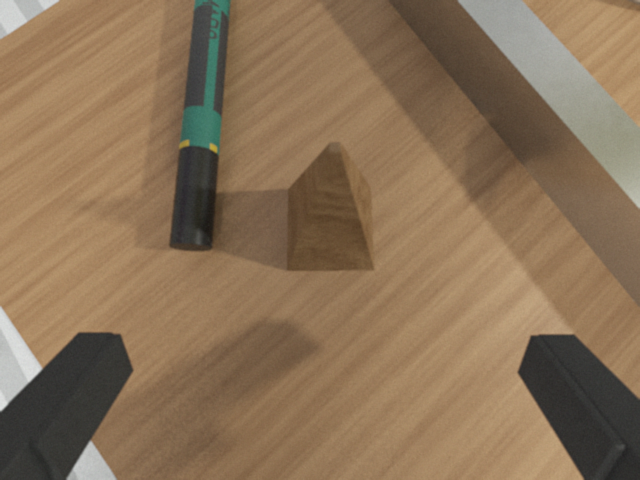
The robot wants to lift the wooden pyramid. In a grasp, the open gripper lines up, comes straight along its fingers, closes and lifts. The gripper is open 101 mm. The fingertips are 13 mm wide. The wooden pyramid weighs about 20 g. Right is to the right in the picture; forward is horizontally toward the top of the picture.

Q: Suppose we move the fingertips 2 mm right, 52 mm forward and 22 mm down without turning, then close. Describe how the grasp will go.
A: It's held firmly, and lifts cleanly.

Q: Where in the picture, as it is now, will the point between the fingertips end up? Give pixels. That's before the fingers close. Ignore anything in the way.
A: (330, 191)

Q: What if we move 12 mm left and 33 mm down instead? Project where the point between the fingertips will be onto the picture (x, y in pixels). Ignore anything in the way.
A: (289, 343)

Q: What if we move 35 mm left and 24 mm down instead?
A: (217, 345)
